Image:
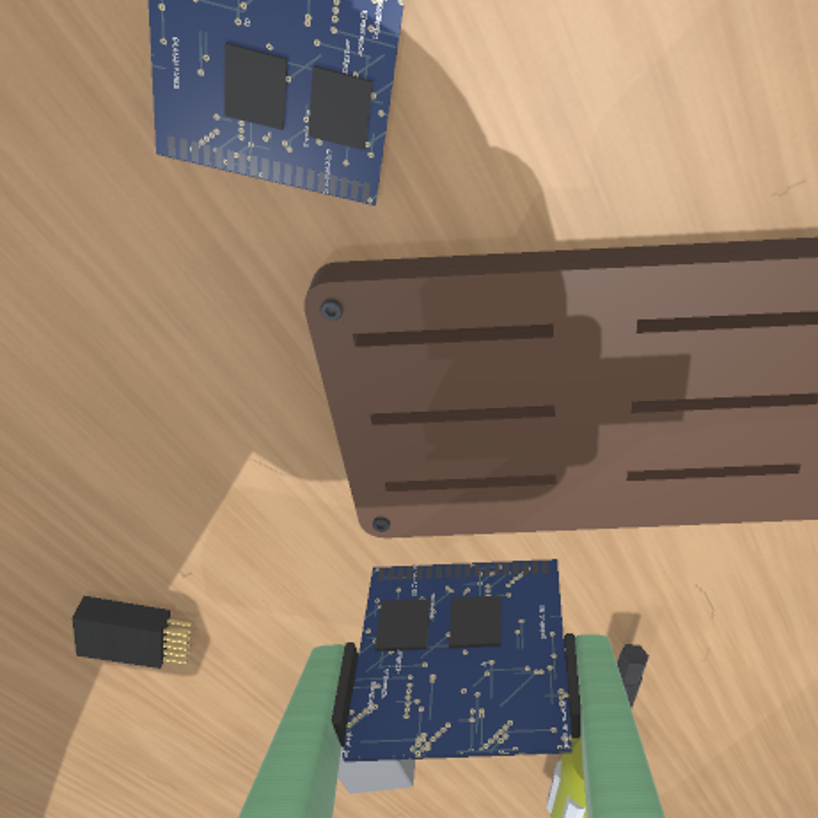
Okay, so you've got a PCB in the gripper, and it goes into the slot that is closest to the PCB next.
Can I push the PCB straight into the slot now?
Yes. It's lined up and straight, so slide it straight in.
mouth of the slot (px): [470, 483]
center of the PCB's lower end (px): [465, 565]
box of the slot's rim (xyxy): [384, 474, 556, 491]
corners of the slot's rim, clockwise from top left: [384, 482], [556, 474], [556, 484], [386, 491]
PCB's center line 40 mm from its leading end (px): [457, 742]
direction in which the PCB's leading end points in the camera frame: [-0.02, -0.66, 0.75]
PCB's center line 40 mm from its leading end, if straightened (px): [457, 742]
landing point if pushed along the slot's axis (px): [468, 483]
